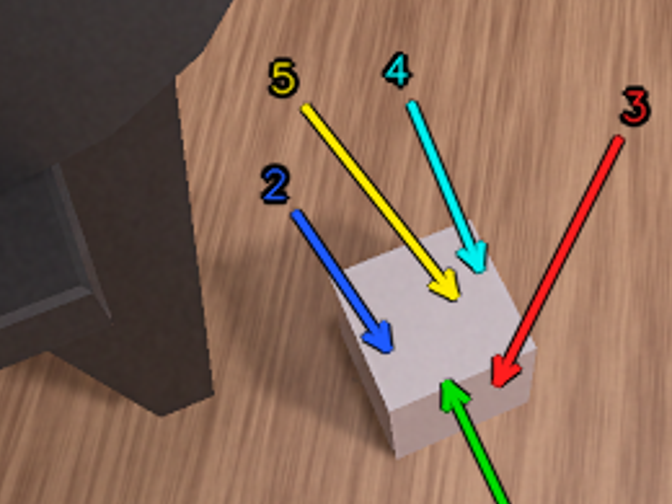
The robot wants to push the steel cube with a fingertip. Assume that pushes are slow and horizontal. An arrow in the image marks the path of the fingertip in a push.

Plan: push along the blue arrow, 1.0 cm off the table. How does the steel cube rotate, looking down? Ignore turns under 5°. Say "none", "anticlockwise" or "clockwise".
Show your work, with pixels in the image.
The push goes from (296, 213) to (386, 347).
In the image, it goes mostly down.
The center of mass is at (432, 341).
The push's line passes left of the center of mass.
Pushing down, left of the center of mass, turns it counterclockwise.
Answer: anticlockwise
